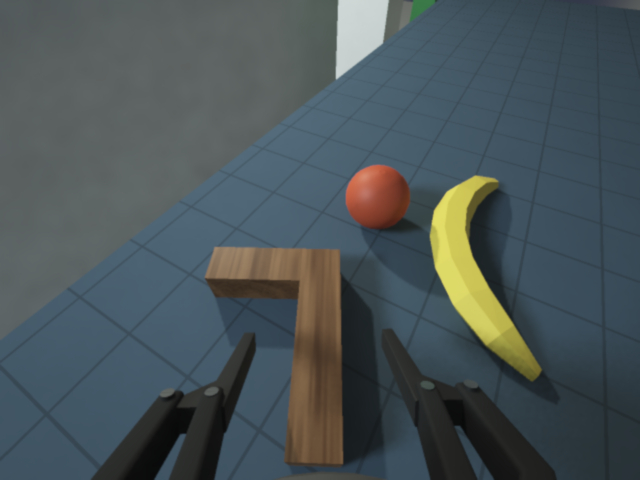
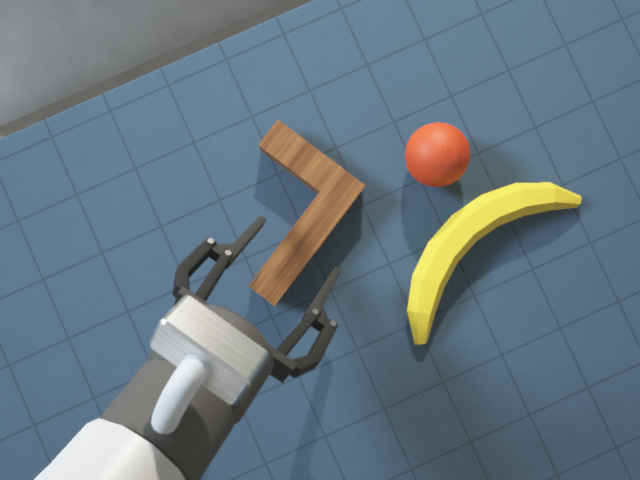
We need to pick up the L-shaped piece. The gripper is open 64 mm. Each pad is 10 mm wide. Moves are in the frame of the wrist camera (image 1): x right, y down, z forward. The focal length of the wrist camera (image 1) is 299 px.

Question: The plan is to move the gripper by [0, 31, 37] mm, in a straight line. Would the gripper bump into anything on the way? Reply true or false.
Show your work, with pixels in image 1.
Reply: Path of the gripper's tip: [318, 339] to [319, 369]
Height above the table: 42 mm to -7 mm
After 38 mm, a finger hits the table at [372, 370].
Answer: true

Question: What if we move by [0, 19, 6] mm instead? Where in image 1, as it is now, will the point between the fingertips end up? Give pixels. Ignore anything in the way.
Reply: [318, 371]

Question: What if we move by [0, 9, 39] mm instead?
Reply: [319, 334]
